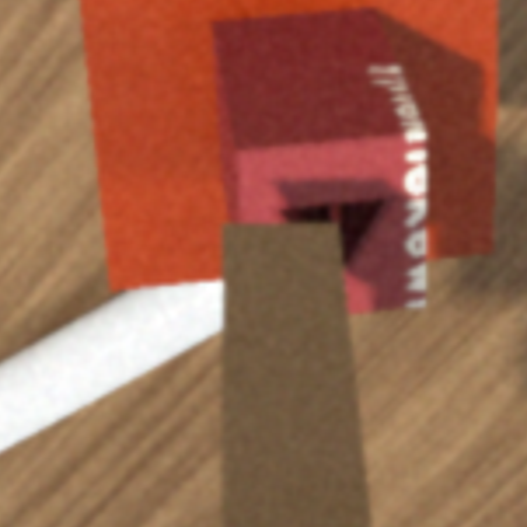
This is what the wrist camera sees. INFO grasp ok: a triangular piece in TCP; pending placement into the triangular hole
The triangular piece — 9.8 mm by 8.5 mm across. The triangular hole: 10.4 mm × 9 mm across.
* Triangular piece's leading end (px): (279, 252)
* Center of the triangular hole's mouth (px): (334, 233)
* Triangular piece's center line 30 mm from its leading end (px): (291, 479)
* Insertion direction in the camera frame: [-0.07, -0.37, 0.93]
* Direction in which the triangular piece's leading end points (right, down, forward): [0.01, -0.38, 0.93]
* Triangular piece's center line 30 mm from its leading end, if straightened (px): (327, 477)
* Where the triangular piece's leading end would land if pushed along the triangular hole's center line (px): (263, 173)
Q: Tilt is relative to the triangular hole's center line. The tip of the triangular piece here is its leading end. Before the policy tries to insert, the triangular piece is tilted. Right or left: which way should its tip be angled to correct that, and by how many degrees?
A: Left, 5 degrees
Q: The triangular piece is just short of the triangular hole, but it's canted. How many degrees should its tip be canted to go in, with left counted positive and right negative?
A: +5°
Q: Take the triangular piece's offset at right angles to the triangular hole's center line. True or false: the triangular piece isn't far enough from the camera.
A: True
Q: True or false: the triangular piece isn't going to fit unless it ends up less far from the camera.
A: False
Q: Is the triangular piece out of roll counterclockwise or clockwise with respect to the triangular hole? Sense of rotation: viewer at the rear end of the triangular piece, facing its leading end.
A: Clockwise
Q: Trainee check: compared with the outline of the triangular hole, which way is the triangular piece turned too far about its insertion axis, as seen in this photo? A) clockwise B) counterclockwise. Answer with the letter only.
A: A
